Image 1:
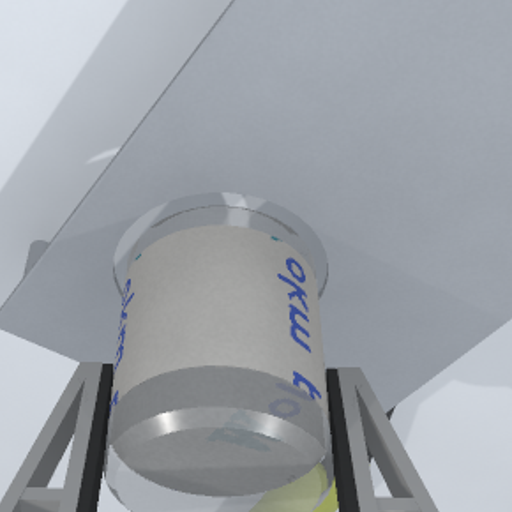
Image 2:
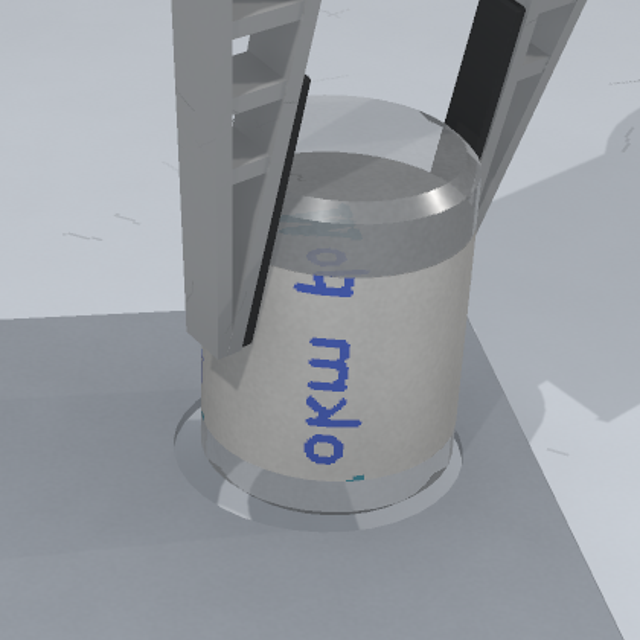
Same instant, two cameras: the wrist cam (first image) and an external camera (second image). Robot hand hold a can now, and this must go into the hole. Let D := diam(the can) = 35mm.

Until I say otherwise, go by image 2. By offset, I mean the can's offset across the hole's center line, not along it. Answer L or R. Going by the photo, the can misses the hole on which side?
R
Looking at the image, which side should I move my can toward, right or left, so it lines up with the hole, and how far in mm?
Left, 1.1 mm
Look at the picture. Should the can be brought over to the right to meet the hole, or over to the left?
left
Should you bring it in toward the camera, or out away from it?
Out away from it
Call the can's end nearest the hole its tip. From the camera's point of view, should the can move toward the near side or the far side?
Toward the far side.
